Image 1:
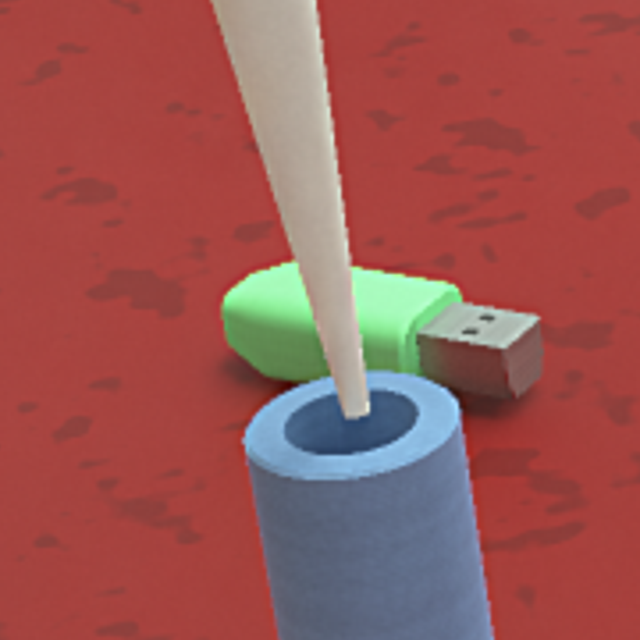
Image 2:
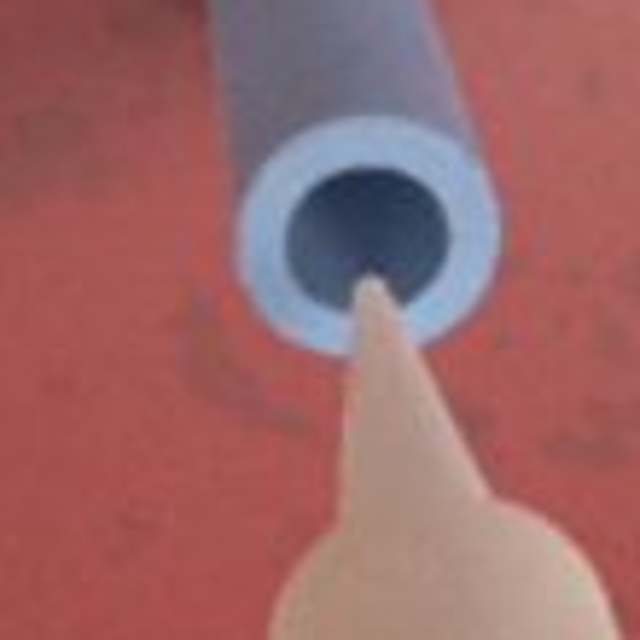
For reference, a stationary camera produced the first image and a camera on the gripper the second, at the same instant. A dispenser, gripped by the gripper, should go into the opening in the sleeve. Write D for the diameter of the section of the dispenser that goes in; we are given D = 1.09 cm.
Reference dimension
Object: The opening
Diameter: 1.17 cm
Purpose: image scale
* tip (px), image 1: [357, 412]
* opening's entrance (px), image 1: [351, 421]
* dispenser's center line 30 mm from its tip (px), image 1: [282, 78]
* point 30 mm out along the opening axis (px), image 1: [299, 102]
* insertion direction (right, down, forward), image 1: [0.11, 0.88, 0.46]
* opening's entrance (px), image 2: [367, 241]
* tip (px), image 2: [369, 292]
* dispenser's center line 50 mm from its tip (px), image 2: [432, 611]
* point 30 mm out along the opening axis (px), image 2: [414, 456]
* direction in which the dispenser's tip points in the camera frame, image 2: [0.01, -0.31, 0.95]
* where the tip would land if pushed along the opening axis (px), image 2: [366, 278]
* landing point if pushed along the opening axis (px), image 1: [360, 435]
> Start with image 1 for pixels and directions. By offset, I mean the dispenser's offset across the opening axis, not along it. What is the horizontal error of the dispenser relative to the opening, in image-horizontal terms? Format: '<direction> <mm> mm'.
right 1 mm
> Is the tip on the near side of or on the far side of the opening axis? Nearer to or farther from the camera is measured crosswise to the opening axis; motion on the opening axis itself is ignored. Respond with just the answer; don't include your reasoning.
near side
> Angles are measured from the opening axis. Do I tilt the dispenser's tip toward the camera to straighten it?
No.
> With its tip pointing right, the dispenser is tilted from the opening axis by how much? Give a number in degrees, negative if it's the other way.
3
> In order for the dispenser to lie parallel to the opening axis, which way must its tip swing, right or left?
left
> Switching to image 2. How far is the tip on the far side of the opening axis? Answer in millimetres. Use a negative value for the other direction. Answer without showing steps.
3
